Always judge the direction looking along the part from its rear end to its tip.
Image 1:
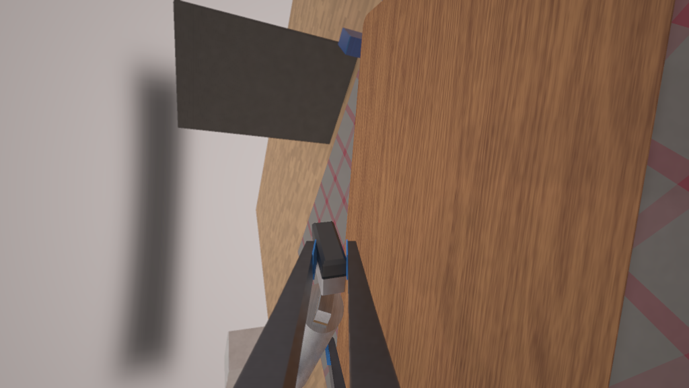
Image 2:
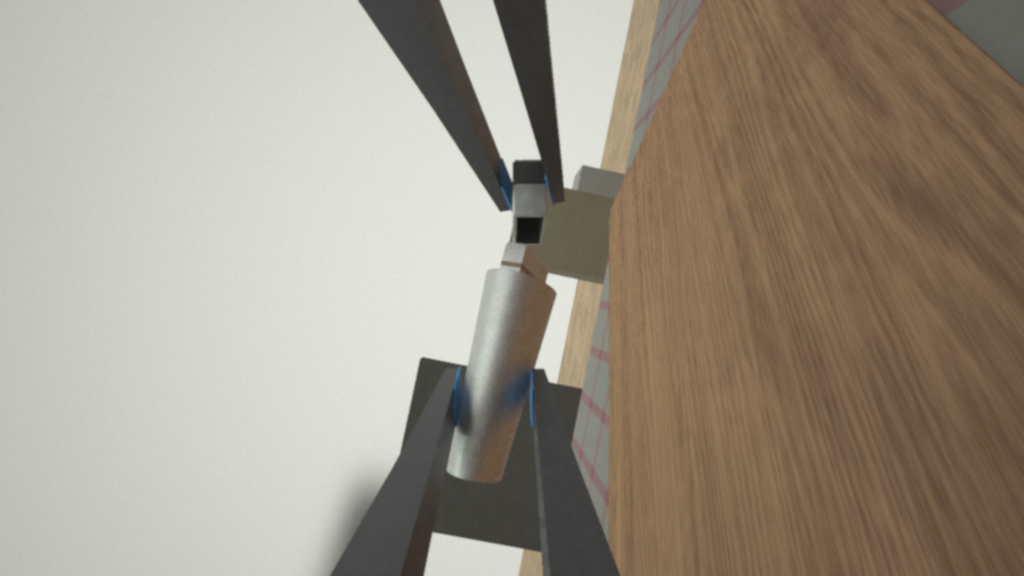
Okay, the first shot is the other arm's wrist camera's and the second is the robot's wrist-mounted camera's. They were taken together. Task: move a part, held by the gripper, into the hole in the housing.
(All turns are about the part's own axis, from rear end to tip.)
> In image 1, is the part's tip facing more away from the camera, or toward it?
toward
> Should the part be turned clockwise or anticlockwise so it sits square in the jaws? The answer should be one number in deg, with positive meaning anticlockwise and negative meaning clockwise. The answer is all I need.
-20.3
